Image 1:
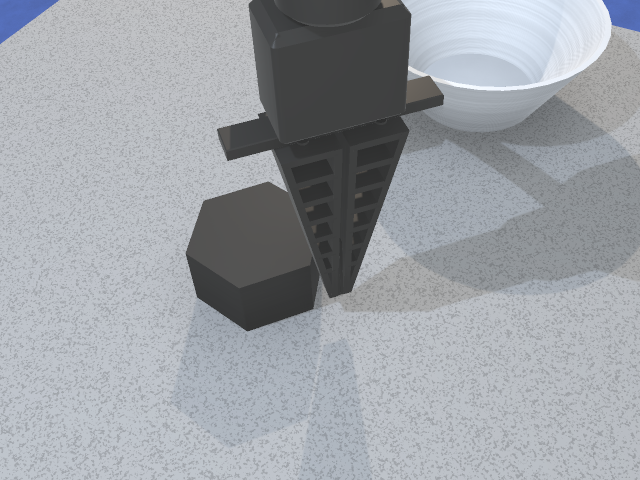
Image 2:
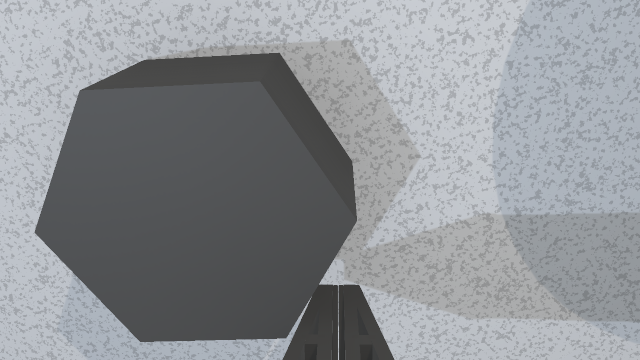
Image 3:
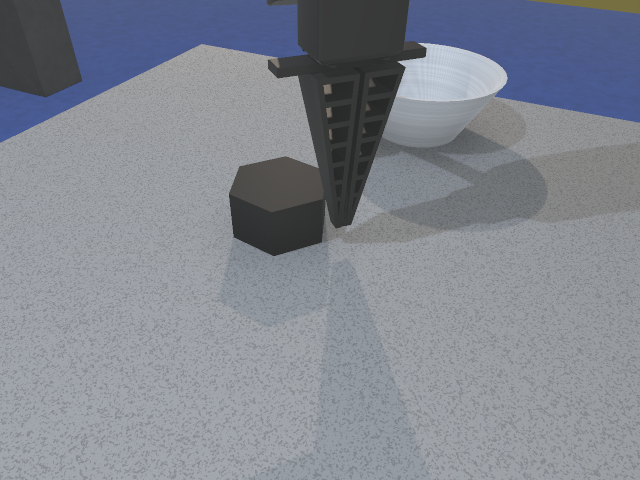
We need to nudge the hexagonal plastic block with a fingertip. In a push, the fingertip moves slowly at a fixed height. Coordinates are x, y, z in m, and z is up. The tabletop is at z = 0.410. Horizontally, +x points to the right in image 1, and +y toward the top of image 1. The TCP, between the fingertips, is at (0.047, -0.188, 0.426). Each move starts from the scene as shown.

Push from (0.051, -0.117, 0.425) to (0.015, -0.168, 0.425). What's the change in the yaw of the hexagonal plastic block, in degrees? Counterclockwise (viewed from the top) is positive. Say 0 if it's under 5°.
-25

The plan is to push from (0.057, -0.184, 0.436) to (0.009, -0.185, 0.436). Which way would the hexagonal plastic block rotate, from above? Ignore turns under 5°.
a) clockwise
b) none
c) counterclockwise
a

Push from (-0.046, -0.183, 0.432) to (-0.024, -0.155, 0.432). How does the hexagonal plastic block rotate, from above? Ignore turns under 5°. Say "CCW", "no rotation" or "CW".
CW

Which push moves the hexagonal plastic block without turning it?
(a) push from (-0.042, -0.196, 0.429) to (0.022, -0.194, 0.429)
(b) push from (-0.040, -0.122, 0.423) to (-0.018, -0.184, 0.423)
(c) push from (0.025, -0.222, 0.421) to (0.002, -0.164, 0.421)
(c)
